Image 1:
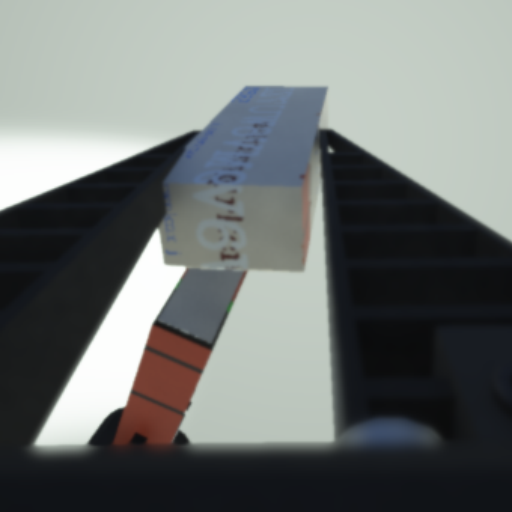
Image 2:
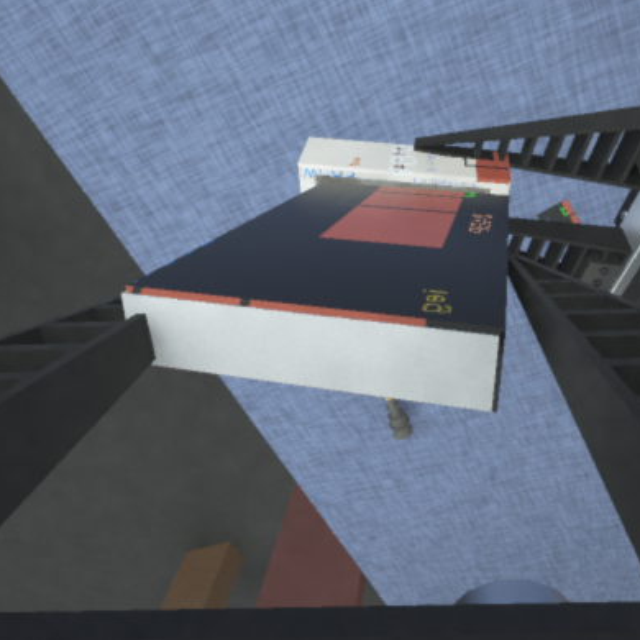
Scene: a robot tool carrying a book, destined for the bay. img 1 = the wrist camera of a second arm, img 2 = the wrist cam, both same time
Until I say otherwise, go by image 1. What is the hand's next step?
Tilt the book's back end 20° to the right and 15° nearer to the camera, pivoting on its tip. Roll it 4° clockwise, as seen from its back end. Shift the book 9.9 mm to the right and 2.3 mm further from the camera. Then push it straight in.
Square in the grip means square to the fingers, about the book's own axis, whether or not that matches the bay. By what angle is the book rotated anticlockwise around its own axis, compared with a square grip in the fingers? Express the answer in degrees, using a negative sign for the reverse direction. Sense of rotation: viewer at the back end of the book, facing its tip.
-4
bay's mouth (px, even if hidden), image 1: (260, 187)
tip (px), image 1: (231, 242)
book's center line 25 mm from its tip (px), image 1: (210, 294)
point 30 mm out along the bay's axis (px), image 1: (265, 270)
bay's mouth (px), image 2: (402, 200)
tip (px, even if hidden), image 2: (412, 209)
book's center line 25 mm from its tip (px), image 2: (398, 227)
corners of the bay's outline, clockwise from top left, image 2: (315, 175), (491, 190), (484, 223), (318, 210)
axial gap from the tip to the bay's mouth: 16.8 mm
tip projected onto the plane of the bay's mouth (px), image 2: (415, 183)
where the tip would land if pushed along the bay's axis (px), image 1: (227, 193)
